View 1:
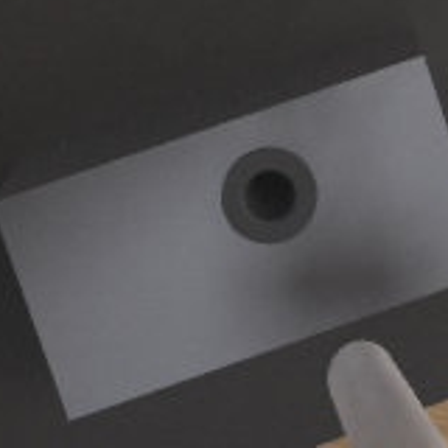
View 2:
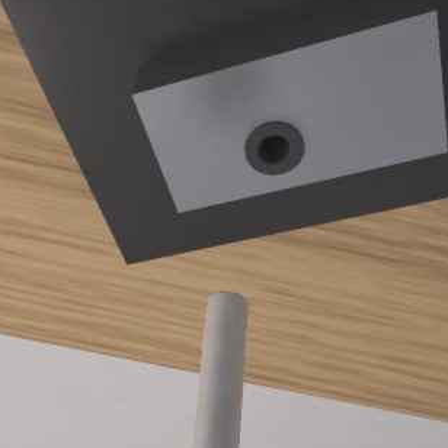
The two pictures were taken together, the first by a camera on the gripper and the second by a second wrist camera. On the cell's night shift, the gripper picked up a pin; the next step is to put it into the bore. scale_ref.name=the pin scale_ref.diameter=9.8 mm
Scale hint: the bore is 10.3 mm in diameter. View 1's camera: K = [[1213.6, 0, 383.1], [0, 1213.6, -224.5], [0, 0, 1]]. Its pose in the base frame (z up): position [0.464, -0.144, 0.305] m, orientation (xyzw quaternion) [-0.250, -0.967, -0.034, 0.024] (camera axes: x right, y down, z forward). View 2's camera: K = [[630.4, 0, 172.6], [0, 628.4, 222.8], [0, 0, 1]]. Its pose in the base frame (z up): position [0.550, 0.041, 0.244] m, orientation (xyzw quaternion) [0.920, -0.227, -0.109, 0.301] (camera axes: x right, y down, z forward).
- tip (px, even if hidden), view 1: (361, 376)
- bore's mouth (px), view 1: (269, 197)
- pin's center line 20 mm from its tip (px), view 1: (377, 409)
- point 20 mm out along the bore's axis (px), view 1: (266, 240)
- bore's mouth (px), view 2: (274, 150)
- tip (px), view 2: (228, 299)
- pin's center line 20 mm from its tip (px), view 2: (221, 379)
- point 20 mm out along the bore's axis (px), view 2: (278, 184)
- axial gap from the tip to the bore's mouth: 69.5 mm
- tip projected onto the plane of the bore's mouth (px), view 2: (227, 152)
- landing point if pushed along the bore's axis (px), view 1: (345, 189)

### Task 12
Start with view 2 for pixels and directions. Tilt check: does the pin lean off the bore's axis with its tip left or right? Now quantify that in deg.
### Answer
6 deg right

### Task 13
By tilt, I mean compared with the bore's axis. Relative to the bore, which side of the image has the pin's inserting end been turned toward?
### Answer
Right

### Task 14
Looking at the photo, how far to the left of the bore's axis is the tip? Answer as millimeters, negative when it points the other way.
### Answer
15.5

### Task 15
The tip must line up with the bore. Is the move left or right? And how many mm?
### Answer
15.5 mm right

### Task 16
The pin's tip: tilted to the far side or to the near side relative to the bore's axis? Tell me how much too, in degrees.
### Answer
18 deg to the near side

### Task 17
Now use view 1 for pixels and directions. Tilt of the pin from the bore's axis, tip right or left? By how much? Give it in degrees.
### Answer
4 deg left

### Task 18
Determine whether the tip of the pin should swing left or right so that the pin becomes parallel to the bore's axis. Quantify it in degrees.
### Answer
4 deg right
